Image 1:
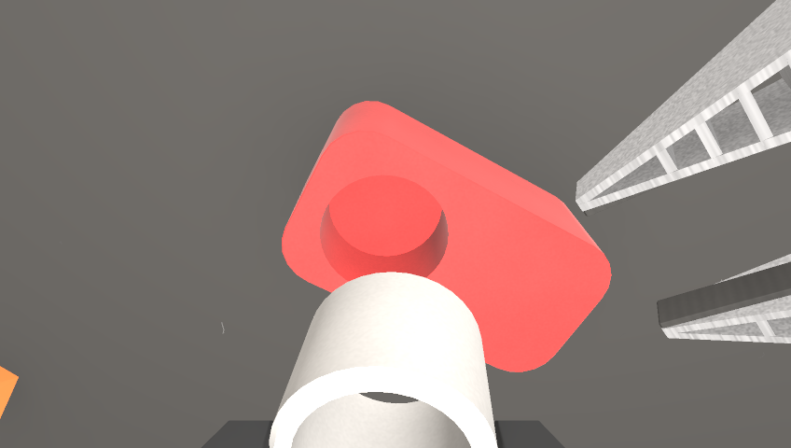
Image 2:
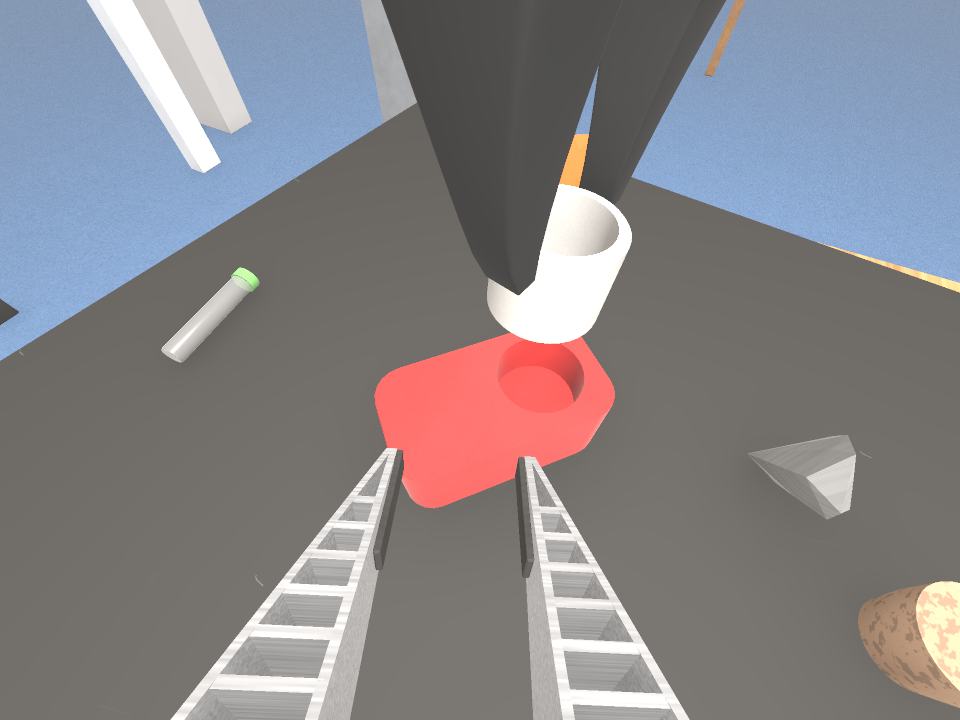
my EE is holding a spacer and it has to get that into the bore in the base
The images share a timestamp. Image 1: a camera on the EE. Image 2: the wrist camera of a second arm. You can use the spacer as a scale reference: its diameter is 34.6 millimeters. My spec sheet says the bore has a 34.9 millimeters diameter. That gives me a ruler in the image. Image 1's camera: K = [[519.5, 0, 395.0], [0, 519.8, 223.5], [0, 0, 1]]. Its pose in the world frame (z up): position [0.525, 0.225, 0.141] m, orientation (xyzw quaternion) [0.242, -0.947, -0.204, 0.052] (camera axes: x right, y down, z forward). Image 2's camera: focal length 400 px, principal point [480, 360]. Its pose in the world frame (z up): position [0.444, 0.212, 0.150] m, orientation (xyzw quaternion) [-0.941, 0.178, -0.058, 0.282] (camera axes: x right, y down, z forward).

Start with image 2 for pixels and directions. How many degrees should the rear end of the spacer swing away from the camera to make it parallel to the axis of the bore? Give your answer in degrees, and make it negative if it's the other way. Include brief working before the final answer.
Leading end at [542, 299]
20 mm back along its center line: [557, 247]
If it were straight, that would be at [552, 248]
The difference has a component of 2.4 px away from the camera
At about 2.51 px/mm, that's 2.4 / 2.51 = 1.0 mm
Its rear end leans asin(1.0 / 20) = 3° that way, so its leading end points towards the camera
=> -3

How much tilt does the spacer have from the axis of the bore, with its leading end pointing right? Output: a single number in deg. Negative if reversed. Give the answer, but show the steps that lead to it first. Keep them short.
Leading end at [542, 299]
20 mm back along its center line: [557, 247]
If it were straight, that would be at [552, 248]
The difference has a component of 3.7 px right
At about 3.76 px/mm, that's 3.7 / 3.76 = 1.0 mm
Its rear end leans asin(1.0 / 20) = 3° that way, so its leading end points left
=> -3

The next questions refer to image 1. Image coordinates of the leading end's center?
[394, 348]

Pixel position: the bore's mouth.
[384, 236]

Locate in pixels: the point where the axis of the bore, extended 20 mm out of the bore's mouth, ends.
[382, 273]

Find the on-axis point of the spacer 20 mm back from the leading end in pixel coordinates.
[386, 423]

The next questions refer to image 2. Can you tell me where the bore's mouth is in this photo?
[540, 373]

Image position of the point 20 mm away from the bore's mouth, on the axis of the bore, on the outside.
[548, 344]

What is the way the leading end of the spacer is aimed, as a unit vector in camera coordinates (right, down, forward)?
[-0.07, 0.58, 0.81]

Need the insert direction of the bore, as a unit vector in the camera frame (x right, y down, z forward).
[-0.01, 0.55, 0.83]

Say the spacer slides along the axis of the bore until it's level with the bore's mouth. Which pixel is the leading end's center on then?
[527, 372]

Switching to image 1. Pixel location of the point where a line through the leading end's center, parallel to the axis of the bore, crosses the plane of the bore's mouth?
[394, 250]

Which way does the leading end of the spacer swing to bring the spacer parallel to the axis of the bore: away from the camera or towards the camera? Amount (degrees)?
towards, 1°

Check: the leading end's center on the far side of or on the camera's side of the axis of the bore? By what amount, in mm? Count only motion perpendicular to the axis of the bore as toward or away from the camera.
far side, 4.2 mm
